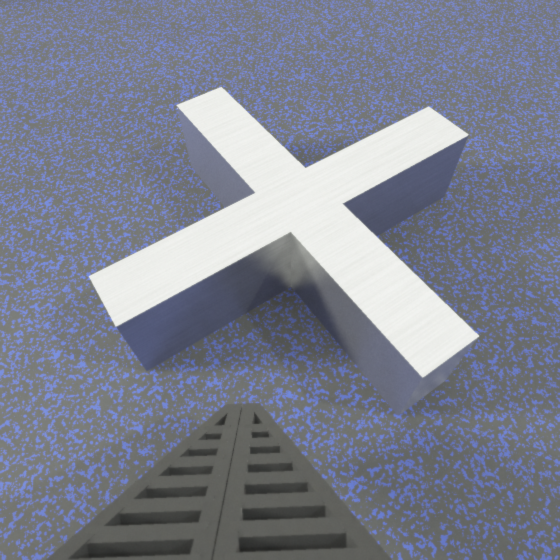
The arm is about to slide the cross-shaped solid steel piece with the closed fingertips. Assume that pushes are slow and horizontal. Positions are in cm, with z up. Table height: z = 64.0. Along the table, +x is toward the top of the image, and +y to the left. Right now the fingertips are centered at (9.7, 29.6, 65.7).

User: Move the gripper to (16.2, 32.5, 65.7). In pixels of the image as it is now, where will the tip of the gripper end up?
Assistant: (163, 223)

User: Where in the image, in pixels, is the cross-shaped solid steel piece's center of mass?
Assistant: (297, 229)

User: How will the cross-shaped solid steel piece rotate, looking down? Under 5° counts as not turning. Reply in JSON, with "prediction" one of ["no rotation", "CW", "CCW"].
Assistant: {"prediction": "CW"}

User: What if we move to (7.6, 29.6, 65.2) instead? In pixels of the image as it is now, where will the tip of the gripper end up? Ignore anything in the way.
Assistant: (244, 528)
